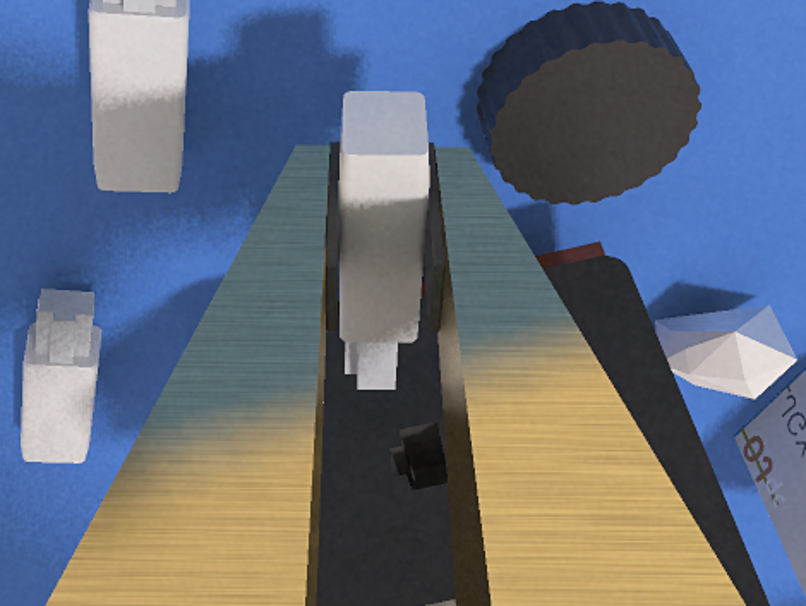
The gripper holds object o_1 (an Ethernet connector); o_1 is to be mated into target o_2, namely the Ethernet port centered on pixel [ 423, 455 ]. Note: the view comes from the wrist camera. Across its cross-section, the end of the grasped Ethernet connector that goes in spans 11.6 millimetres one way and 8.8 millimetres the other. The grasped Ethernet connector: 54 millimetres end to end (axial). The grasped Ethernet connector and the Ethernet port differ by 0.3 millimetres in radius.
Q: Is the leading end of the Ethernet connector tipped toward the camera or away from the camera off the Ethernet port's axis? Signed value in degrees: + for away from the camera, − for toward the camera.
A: -0.6

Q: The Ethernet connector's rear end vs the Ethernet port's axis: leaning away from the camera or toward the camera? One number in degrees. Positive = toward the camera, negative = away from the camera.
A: -0.6

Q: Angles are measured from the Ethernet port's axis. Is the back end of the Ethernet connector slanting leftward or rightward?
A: It slants rightward.

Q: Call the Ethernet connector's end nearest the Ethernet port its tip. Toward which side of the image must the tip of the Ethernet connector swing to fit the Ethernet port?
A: Right

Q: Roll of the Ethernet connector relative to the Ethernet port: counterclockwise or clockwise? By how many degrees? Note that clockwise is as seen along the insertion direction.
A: Clockwise, 6.4°

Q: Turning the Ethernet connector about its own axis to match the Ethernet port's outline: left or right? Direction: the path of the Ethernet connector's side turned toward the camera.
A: Right

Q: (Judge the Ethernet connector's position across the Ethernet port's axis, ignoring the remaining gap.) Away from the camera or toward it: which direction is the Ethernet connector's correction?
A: Toward the camera.
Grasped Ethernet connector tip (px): (375, 364)
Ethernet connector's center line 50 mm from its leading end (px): (383, 146)
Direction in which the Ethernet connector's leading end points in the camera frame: [-0.01, 0.77, 0.64]
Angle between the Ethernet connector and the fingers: 87.6°
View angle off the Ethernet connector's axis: 38.6°
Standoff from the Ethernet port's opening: 1.24 cm
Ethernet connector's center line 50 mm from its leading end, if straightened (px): (306, 167)
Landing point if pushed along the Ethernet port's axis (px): (389, 401)
